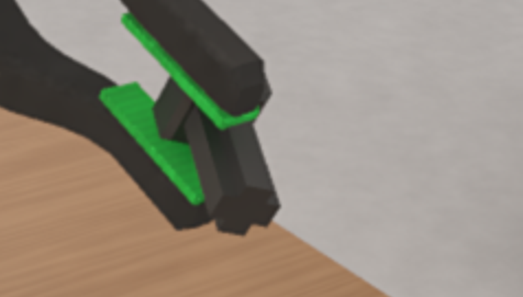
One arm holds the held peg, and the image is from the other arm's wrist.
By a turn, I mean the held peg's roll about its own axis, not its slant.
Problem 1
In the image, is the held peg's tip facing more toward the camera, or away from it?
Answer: Toward
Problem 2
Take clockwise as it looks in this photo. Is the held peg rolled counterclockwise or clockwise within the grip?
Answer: Clockwise
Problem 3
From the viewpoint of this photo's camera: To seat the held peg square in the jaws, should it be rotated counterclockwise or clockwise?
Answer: Counterclockwise
